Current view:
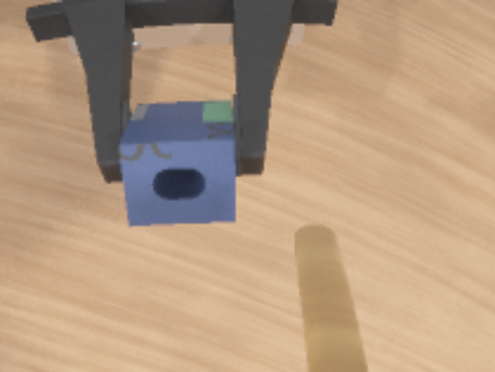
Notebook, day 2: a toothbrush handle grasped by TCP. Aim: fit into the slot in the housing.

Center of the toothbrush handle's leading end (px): (314, 231)
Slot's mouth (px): (179, 184)
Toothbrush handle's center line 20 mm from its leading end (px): (322, 274)
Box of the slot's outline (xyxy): [152, 167, 205, 199]
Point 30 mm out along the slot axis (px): (171, 243)
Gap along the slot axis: 6.2 mm
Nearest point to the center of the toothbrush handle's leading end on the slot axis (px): (177, 194)
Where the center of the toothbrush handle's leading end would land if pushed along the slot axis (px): (310, 219)
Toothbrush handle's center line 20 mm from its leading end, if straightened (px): (326, 274)
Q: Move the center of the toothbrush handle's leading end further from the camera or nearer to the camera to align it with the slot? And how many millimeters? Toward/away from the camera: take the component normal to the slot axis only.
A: 13.5 mm nearer
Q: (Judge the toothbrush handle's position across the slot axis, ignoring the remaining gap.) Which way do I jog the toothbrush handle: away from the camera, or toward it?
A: toward
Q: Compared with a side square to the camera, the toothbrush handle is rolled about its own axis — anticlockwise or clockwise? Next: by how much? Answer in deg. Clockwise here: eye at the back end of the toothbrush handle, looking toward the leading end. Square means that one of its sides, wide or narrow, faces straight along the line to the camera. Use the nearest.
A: 14 deg clockwise
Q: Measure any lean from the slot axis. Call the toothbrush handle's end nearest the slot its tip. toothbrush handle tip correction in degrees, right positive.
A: -3
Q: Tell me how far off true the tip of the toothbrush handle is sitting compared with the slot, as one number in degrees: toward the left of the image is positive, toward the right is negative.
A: -3°
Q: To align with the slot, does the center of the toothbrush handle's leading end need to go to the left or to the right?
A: Left
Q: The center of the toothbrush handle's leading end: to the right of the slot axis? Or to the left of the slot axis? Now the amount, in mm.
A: 30.7 mm right
